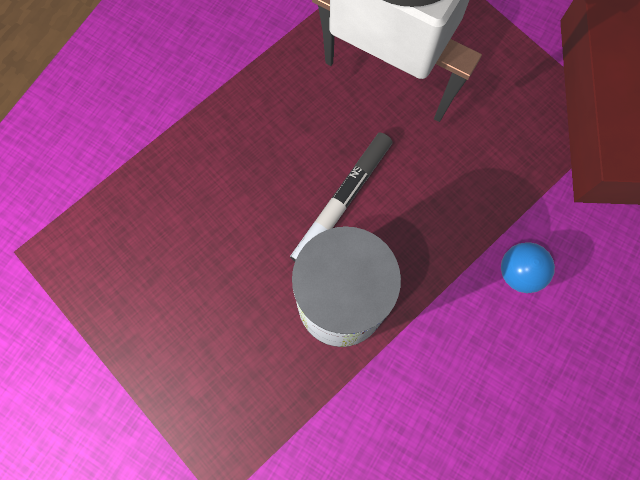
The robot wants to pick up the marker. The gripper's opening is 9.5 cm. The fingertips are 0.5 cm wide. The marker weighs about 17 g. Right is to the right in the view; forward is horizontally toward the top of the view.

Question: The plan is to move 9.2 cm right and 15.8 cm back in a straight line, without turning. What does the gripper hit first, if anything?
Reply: Nothing
